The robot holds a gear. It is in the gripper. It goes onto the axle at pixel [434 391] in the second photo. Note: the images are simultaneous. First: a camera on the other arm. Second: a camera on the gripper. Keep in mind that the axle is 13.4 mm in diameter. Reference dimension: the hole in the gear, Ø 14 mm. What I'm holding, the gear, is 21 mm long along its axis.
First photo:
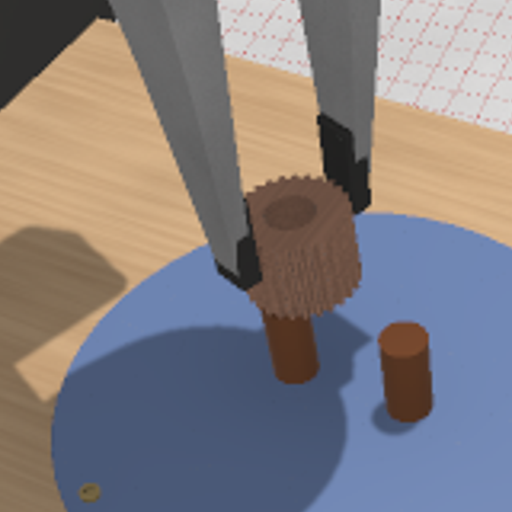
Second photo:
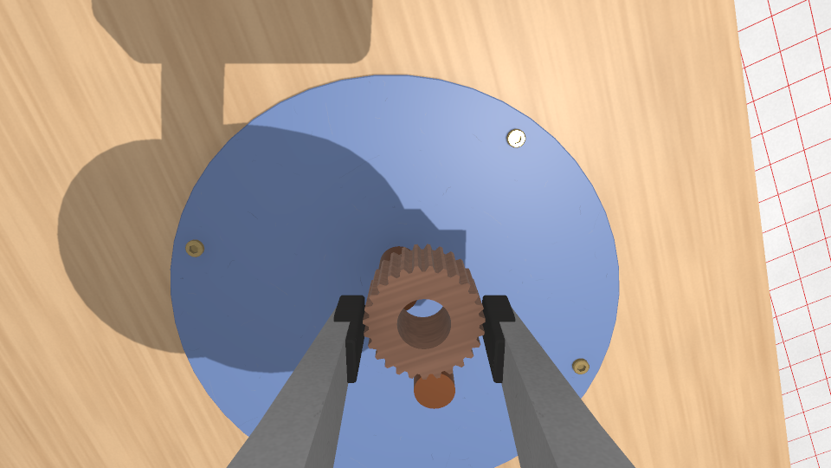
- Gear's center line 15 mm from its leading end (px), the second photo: (423, 315)
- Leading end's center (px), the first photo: (304, 279)
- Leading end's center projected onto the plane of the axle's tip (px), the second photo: (422, 292)
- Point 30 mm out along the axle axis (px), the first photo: (394, 243)
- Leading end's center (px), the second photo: (422, 295)
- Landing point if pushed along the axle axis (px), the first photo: (305, 286)
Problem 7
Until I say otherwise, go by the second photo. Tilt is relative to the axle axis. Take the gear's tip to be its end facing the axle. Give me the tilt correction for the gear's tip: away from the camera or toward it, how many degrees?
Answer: Toward the camera, 3°
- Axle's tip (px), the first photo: (403, 339)
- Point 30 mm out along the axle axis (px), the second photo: (438, 457)
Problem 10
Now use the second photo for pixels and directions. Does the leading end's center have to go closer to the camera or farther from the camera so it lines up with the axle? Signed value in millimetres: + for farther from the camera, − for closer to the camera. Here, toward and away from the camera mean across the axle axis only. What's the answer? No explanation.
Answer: 34.6
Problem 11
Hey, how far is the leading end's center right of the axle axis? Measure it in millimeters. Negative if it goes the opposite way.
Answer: -2.1
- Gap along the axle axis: 2.1 mm
